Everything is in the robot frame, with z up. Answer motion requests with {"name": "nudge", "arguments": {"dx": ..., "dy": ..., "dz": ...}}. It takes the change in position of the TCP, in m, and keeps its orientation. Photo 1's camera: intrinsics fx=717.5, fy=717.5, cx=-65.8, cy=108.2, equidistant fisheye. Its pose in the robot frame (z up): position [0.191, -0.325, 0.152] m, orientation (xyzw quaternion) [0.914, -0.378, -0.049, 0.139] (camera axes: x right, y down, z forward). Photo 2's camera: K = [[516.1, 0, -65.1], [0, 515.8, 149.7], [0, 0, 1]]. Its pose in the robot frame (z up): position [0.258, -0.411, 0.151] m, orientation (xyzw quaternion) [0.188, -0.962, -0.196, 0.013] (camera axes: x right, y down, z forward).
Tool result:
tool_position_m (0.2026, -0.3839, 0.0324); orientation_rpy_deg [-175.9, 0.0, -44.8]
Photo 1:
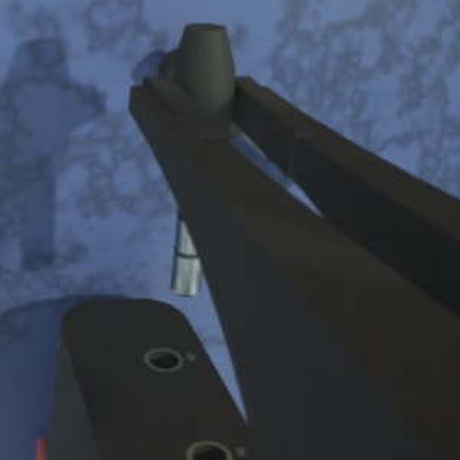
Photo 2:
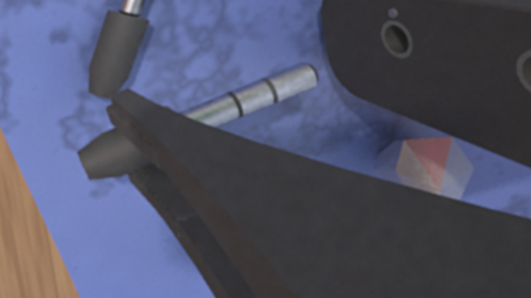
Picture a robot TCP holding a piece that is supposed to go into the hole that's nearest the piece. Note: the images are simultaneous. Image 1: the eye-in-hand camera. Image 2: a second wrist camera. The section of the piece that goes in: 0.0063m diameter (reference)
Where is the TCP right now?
(0.2026, -0.3839, 0.0324)
